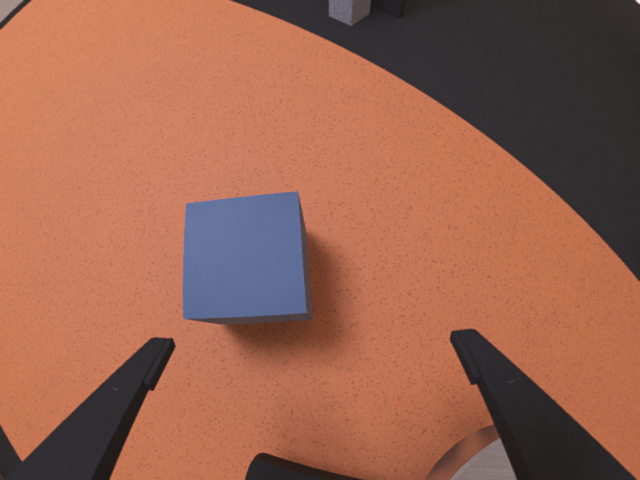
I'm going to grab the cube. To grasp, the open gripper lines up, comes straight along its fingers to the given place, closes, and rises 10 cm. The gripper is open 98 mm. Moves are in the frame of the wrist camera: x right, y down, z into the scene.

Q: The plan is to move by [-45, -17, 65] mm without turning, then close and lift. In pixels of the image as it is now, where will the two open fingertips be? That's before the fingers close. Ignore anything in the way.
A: [152, 274] and [321, 270]

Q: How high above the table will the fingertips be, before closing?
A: 56 mm

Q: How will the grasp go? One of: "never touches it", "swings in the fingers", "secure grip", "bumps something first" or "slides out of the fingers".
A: secure grip
